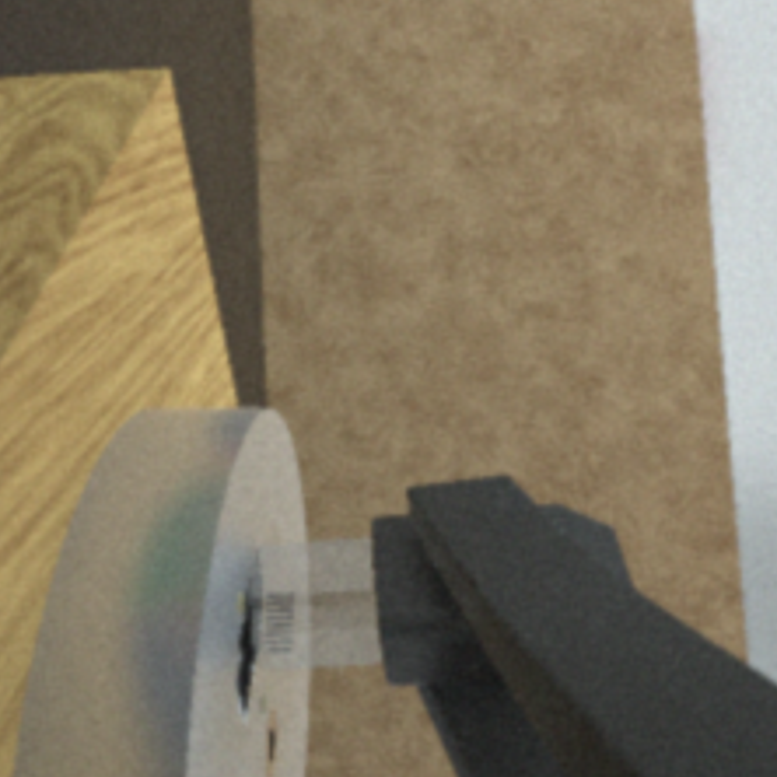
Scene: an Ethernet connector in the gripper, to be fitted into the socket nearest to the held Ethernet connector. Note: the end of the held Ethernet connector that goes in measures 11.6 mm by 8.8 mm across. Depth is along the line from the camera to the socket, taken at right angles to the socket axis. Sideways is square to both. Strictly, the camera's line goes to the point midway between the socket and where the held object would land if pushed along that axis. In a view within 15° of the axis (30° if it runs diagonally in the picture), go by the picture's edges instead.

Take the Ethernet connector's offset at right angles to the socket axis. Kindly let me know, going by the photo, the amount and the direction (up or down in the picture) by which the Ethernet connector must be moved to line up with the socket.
Down, 4.5 mm

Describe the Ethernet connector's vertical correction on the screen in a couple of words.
Move it down

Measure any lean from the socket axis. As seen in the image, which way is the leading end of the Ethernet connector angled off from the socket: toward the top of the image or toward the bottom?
bottom

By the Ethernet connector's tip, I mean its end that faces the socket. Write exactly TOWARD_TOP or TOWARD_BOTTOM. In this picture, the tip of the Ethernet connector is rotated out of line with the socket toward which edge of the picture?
TOWARD_BOTTOM

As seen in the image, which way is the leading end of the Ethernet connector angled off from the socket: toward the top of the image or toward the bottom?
bottom
